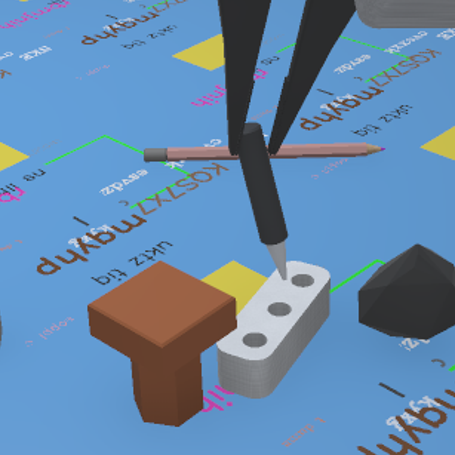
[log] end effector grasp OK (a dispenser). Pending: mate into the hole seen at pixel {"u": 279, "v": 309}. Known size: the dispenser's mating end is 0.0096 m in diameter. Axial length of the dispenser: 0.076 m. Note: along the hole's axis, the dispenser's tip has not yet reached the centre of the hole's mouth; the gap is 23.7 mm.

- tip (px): (284, 279)
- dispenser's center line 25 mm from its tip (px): (272, 230)
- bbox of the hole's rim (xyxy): [267, 302, 291, 316]
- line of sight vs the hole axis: 54.0°
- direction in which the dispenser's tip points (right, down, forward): [0.27, 0.92, 0.28]
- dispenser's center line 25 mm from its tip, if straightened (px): (283, 233)
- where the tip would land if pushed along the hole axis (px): (285, 321)
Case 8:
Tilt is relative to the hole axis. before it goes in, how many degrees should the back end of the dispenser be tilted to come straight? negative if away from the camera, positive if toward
+8.5°
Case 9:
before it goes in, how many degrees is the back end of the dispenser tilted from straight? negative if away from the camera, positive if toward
-8.5°
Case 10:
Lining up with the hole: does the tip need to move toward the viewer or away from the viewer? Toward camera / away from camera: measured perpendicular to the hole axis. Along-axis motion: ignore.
away
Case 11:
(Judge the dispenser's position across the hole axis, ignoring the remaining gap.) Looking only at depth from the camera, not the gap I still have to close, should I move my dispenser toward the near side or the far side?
Toward the far side.
